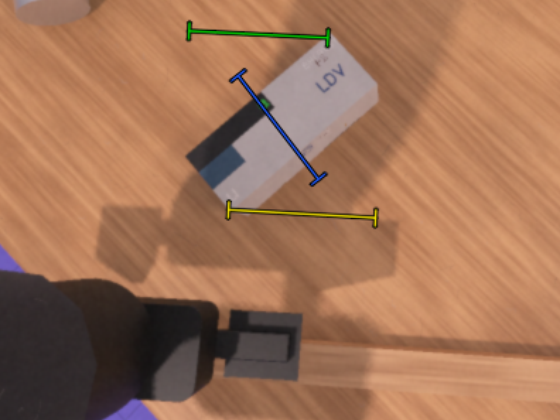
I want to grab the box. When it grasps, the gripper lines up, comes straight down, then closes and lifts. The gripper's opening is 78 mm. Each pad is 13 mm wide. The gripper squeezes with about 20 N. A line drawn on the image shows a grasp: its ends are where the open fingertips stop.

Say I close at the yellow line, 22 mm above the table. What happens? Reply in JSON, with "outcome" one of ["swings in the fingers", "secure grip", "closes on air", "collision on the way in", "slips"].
{"outcome": "collision on the way in"}
